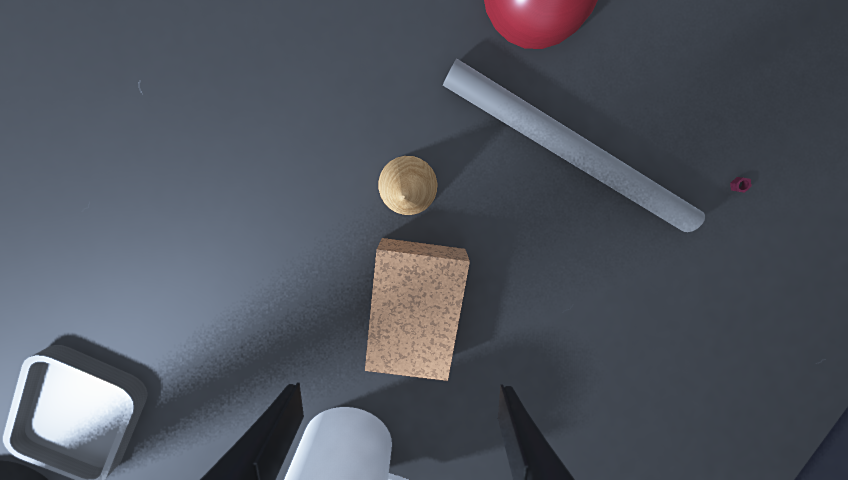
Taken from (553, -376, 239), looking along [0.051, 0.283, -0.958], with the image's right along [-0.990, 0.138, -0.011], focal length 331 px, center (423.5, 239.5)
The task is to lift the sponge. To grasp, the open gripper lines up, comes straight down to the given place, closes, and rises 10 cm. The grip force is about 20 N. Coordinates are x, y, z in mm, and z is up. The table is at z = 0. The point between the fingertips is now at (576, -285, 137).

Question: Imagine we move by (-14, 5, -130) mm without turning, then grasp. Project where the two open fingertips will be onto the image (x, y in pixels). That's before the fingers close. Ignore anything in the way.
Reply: (383, 274) and (481, 274)

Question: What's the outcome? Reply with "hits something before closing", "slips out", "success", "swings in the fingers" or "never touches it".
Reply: hits something before closing
